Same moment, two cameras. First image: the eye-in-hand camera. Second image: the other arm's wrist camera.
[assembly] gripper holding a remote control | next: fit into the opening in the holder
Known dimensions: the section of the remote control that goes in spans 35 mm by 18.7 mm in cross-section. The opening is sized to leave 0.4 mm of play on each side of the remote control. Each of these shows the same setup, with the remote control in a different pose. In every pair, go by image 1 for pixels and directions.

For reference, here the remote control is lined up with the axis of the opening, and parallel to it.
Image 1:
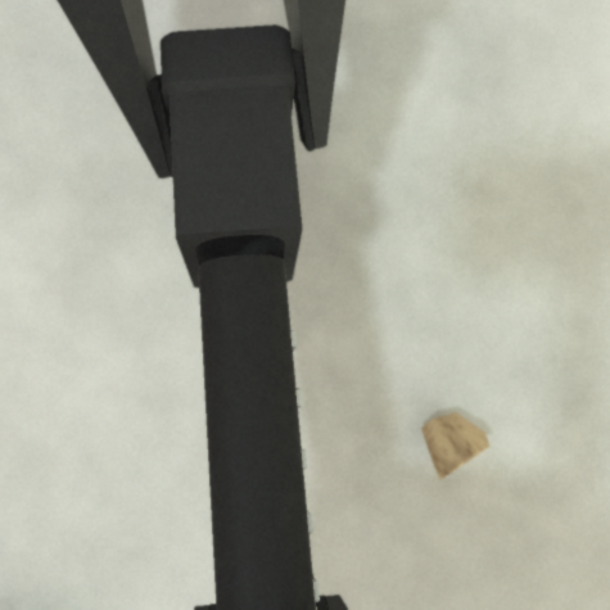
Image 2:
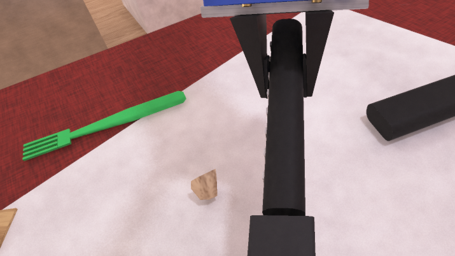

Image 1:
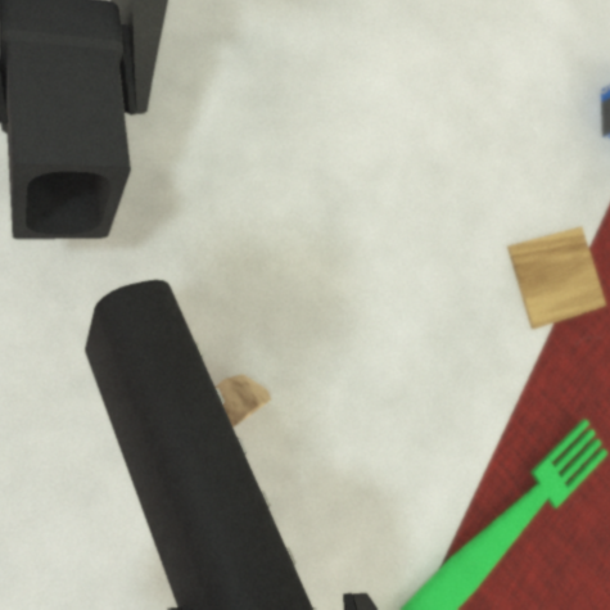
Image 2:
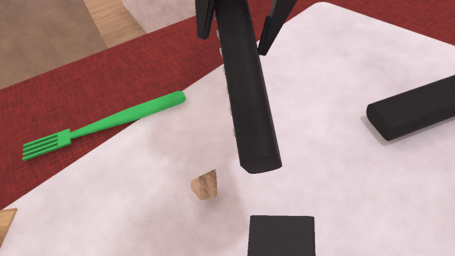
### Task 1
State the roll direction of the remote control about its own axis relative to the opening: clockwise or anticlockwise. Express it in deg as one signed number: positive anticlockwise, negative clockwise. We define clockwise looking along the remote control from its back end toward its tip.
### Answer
-2.7
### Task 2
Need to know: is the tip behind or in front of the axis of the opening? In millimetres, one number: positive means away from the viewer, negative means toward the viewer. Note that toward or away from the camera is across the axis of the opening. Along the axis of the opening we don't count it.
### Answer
1.8
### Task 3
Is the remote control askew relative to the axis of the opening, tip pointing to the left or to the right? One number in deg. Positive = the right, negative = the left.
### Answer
-13.8
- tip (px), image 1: x=126, y=320

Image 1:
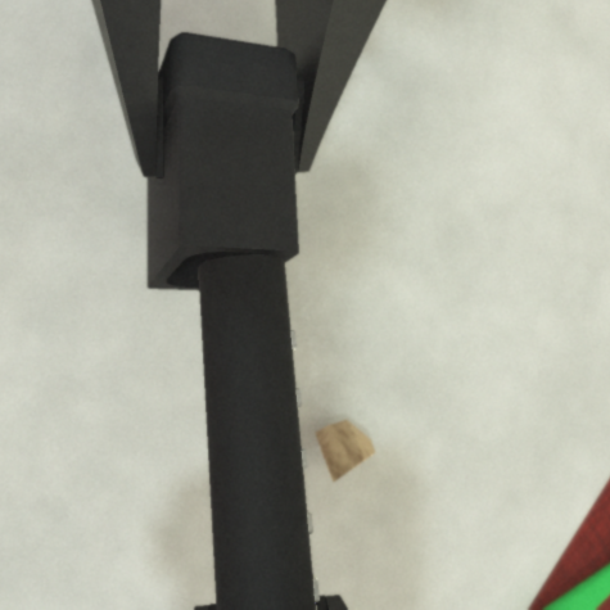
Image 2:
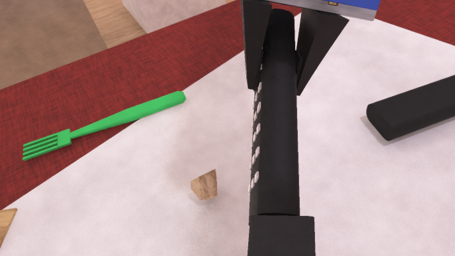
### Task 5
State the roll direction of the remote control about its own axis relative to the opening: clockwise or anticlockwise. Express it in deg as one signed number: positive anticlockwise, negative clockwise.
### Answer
18.5
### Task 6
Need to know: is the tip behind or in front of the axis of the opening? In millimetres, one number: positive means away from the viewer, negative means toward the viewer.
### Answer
-1.9
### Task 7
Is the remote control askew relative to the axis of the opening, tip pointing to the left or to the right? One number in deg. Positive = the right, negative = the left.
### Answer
-2.1
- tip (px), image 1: x=242, y=278

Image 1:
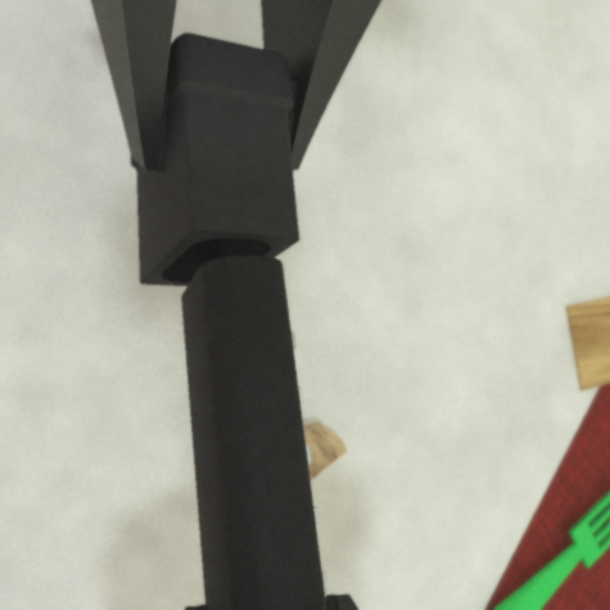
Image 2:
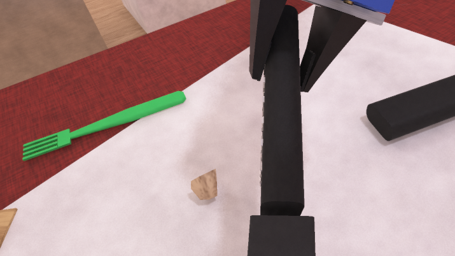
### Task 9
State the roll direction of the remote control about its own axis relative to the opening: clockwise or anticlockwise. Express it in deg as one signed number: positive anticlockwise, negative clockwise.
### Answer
7.7
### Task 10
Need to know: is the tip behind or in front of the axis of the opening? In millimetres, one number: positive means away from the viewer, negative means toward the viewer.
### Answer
-4.0
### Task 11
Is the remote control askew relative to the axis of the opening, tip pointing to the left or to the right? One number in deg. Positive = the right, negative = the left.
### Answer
-1.9
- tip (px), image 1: x=229, y=281

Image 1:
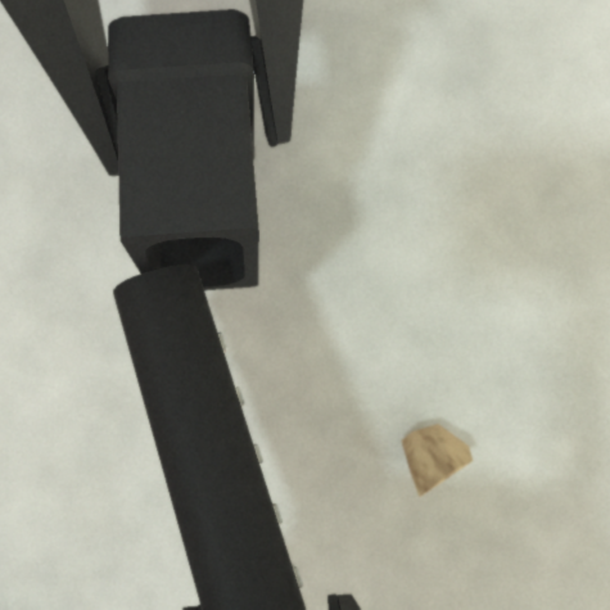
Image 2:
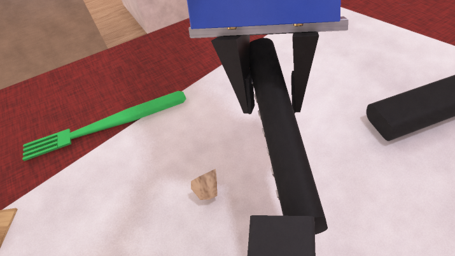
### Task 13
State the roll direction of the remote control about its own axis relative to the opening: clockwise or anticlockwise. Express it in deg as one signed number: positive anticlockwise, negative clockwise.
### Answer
-5.8
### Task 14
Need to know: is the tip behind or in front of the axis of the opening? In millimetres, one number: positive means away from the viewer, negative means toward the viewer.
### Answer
12.0
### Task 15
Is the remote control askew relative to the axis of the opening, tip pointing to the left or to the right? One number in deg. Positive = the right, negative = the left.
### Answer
-13.9
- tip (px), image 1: x=158, y=294

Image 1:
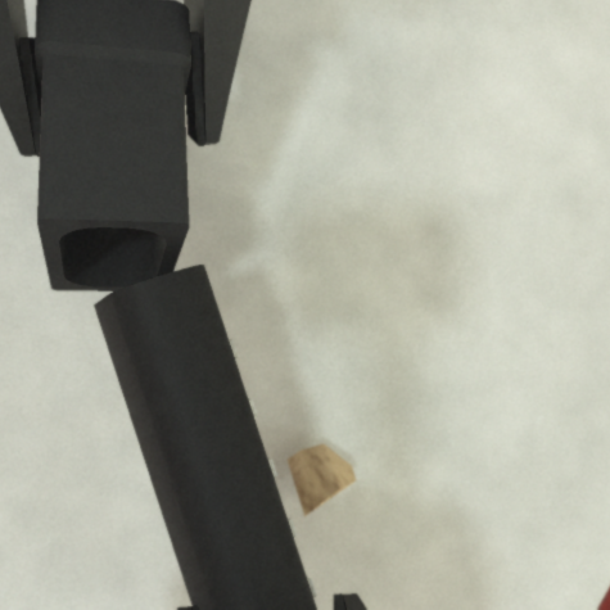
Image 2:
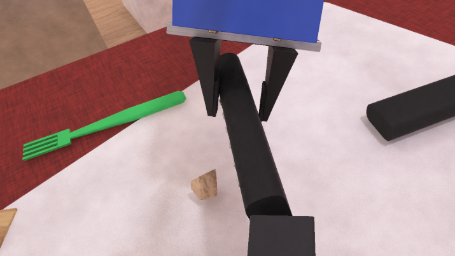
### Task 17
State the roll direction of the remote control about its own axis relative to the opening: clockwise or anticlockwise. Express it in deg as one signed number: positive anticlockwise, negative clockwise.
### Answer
-6.3
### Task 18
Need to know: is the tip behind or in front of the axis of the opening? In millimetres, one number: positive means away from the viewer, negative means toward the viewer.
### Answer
0.4
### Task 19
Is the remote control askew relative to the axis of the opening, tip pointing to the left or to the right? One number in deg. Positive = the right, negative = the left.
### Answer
-17.3
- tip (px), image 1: x=145, y=286
